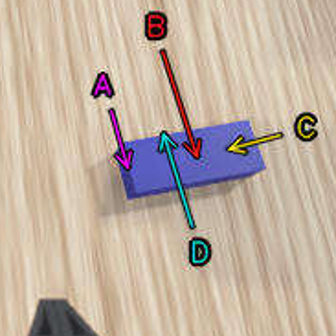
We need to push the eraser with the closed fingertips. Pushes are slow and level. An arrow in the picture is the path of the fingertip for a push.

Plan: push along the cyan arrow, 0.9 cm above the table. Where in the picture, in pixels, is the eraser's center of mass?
(187, 160)

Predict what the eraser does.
It slides, and turns clockwise by about 45° (seen from above).
